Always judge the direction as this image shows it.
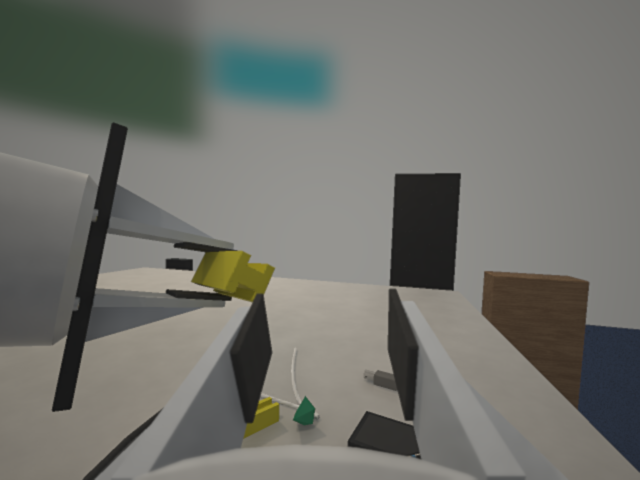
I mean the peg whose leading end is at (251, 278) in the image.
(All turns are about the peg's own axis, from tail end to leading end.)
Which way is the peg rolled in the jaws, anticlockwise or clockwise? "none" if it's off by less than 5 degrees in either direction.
Clockwise

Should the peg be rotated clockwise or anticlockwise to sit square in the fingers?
Anticlockwise
